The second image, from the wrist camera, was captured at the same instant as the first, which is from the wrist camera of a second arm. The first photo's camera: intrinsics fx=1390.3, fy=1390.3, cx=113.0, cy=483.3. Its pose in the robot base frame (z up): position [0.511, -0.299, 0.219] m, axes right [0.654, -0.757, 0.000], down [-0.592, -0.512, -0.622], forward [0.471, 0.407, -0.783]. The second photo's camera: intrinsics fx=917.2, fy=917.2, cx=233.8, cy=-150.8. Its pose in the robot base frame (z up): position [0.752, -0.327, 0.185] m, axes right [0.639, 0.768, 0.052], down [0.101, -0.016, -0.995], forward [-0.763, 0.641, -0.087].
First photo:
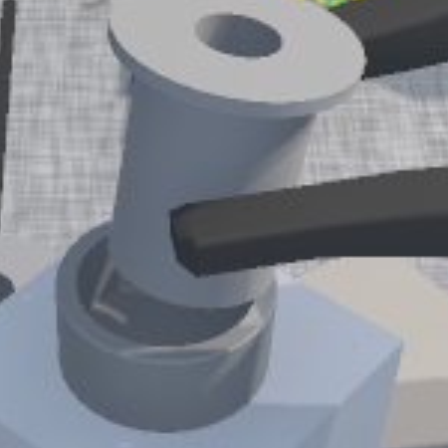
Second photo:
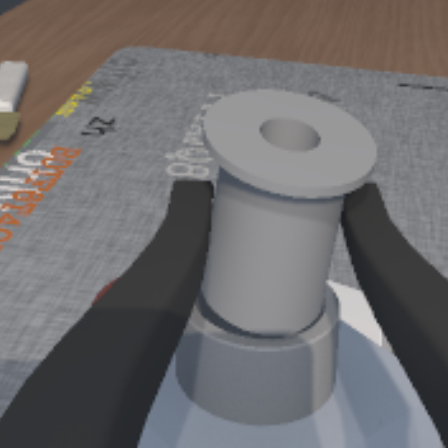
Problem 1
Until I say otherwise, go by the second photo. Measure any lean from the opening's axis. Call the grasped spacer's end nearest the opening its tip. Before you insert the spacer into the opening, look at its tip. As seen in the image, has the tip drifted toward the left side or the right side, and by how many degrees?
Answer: The left side, 6 degrees

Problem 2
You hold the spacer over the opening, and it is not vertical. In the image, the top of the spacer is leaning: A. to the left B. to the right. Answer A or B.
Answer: B

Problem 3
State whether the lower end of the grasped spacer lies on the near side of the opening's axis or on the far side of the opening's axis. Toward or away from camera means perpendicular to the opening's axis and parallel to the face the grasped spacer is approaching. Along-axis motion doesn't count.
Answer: Near side

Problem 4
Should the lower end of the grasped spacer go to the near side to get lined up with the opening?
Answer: No

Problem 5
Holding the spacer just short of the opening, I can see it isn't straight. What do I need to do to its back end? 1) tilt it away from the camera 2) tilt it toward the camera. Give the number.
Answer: 1

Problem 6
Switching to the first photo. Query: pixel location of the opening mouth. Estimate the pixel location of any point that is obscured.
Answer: (166, 281)

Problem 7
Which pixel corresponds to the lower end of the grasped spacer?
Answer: (191, 256)

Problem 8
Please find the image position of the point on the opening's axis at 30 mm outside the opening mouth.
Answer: (173, 105)

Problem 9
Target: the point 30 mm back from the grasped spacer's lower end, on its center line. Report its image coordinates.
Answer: (233, 59)

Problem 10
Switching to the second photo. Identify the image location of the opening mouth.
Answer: (259, 298)

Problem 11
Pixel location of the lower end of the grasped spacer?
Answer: (261, 287)

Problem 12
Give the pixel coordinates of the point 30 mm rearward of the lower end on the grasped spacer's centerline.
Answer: (287, 149)

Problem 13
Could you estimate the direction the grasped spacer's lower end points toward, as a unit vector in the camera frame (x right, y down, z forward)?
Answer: [-0.15, 0.96, 0.24]

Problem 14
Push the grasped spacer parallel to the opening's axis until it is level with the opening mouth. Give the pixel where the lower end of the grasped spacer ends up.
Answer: (260, 308)

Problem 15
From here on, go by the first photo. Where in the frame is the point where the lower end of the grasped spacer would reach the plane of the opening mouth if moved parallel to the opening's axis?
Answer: (190, 278)

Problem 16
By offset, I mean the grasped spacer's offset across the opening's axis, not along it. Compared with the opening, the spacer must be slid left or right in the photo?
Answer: Left
